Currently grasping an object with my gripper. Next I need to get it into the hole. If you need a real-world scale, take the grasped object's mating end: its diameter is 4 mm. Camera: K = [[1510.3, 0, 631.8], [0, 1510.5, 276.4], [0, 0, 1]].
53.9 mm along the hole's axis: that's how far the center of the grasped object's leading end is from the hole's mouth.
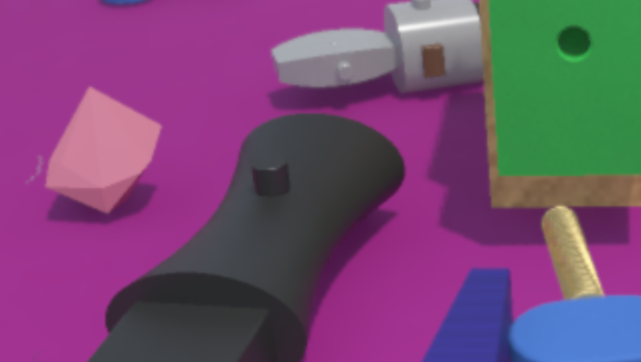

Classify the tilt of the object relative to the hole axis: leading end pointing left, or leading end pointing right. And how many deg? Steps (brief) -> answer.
Leading end at (559, 222)
20 mm back along its center line: (589, 314)
If it were straight, that would be at (552, 316)
The difference has a component of 37.1 px right
At about 10.27 px/mm, that's 37.1 / 10.27 = 3.6 mm
Its tail end leans asin(3.6 / 20) = 10° that way, so its leading end points left
Answer: 10 degrees left
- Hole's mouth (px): (574, 43)
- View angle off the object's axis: 28 degrees
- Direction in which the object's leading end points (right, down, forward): [-0.19, -0.48, 0.86]
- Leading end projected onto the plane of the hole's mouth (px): (572, 44)
